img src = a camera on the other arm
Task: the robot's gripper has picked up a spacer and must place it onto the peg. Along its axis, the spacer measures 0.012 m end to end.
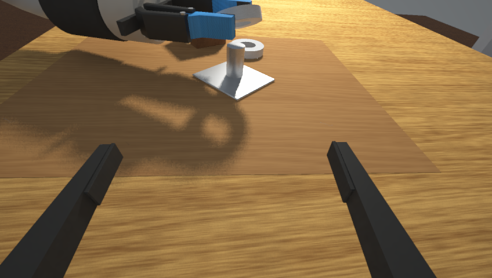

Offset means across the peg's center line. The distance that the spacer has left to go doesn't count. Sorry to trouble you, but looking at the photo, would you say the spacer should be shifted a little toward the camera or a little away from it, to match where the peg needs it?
away

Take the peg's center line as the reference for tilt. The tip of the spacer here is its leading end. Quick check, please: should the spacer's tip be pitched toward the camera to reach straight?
No

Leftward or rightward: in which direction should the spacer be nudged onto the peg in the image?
Leftward

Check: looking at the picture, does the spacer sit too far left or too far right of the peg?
Too far right

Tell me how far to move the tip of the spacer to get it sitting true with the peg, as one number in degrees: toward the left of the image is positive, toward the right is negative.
14°

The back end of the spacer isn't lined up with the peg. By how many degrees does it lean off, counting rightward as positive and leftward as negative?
-14°

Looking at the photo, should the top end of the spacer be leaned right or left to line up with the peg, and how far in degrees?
Right, 14°
